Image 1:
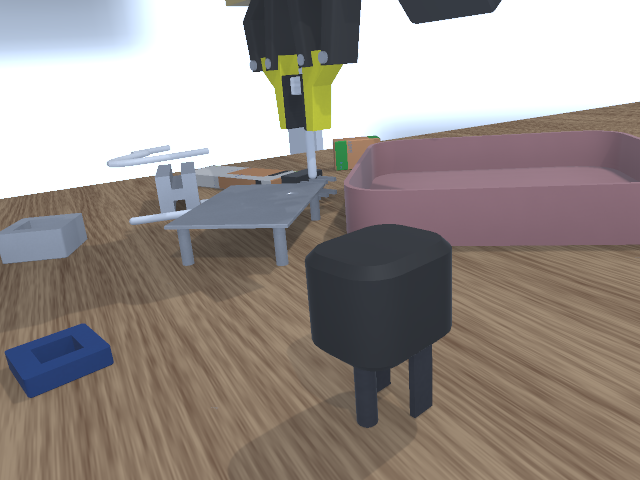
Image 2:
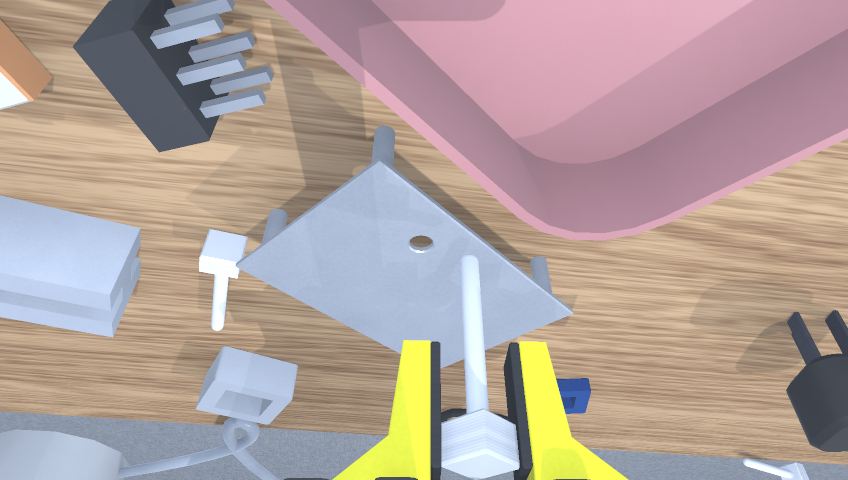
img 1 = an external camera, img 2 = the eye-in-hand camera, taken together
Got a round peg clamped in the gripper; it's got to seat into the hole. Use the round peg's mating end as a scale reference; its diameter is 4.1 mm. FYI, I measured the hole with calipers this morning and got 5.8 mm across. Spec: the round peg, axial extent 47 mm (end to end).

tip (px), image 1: (312, 178)
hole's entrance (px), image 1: (292, 193)
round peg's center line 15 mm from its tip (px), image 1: (310, 147)
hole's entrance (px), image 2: (421, 244)
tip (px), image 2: (468, 256)
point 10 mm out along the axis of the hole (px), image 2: (420, 277)
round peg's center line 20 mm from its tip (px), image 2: (473, 332)
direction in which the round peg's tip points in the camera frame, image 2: [0.01, -0.76, 0.65]
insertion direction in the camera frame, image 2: [0.01, -0.76, 0.65]
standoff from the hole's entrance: 7.9 mm
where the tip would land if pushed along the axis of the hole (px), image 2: (467, 230)
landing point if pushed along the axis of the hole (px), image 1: (314, 194)
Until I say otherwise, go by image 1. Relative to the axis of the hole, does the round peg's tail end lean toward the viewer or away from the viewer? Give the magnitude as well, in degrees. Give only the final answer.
0°
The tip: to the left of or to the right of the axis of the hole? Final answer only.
right
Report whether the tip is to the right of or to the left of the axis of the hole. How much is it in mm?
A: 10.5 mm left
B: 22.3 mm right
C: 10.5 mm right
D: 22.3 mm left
C
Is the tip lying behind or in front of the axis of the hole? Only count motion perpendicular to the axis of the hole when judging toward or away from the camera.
in front
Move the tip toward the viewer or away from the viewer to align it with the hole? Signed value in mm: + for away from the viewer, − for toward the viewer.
6.2
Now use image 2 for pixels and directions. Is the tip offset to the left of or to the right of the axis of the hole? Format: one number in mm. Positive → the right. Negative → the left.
11.2
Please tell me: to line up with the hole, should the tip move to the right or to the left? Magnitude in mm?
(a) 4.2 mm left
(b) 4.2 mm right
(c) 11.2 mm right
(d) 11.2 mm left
d
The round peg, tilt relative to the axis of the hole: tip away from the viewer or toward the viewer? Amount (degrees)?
0°
